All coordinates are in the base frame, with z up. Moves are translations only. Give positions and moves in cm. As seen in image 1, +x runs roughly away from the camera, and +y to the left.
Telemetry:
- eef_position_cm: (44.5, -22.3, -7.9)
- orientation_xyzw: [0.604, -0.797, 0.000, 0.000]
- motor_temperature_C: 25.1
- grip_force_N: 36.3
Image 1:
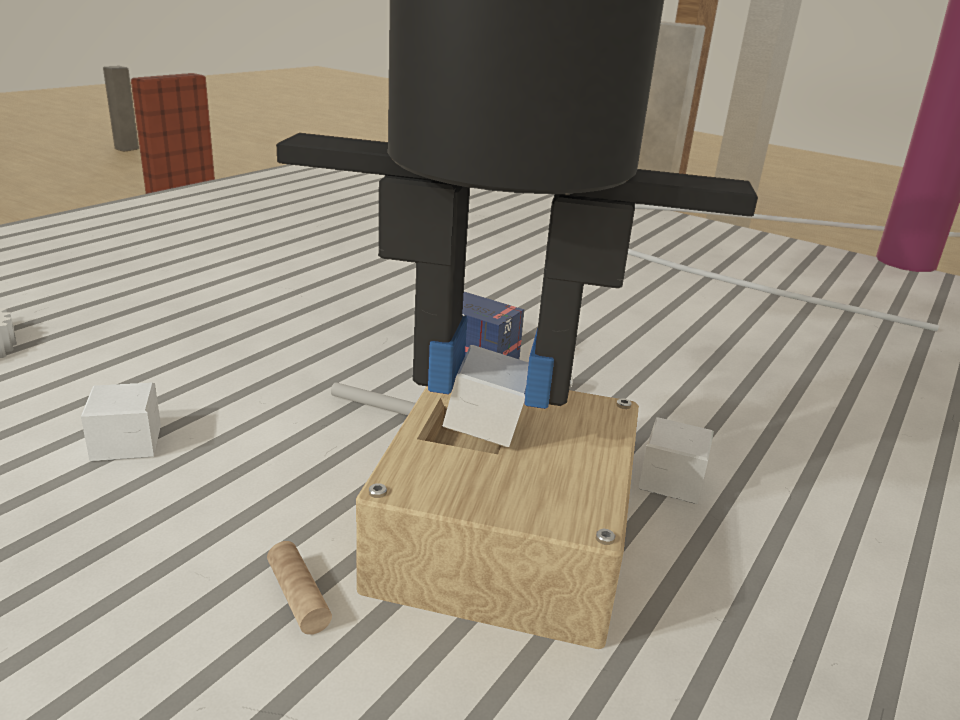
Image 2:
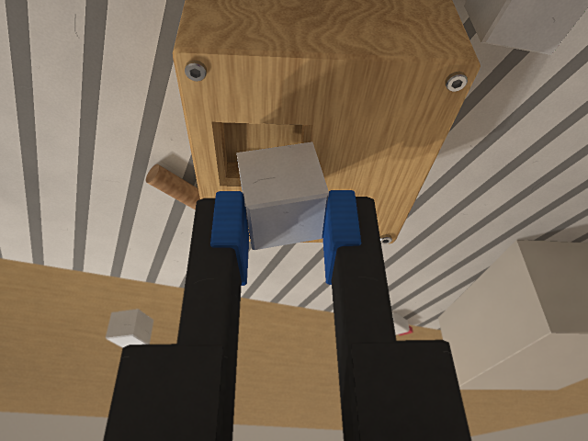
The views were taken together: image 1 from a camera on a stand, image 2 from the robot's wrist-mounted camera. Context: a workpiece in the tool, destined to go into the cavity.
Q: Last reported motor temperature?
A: 25.1 C
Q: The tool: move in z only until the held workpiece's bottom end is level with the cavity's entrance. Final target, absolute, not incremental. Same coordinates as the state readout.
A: (44.5, -22.3, -8.3)
